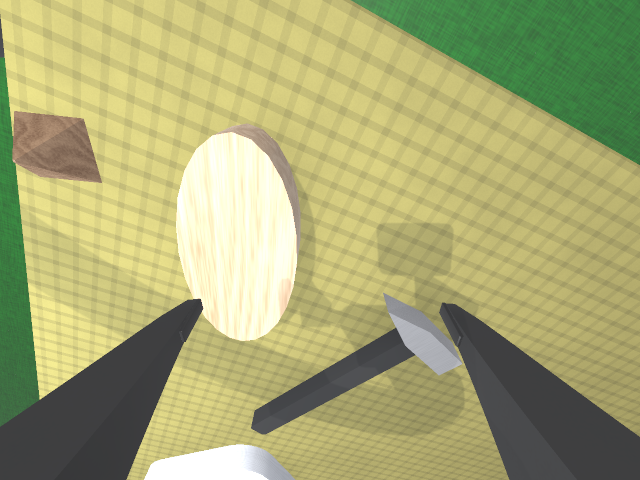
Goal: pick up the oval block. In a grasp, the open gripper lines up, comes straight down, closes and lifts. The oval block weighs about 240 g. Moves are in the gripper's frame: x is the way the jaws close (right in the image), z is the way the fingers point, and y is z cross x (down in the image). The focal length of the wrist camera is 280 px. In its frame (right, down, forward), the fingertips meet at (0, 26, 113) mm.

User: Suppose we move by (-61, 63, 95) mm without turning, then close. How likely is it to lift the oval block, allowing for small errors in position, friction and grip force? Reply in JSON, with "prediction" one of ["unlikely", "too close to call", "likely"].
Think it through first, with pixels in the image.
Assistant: Open fingertips: (187, 280) and (305, 282)
Their height above the table: 19 mm
Way in: clear.
The fingers overlap it by 18 mm from their tips.
Width at the pads: 74 mm
Once gripped, the pads press on it about 10° from head-on.
Weight: about 240 g
Center of mass: (244, 244), 35 mm horizontally from the middle of where it's gripped
The pads can hold that.
Answer: {"prediction": "likely"}

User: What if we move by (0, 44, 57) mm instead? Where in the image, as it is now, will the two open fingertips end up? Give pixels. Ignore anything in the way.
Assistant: (248, 295) and (394, 297)

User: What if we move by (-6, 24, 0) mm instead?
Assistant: (199, 343) and (414, 347)
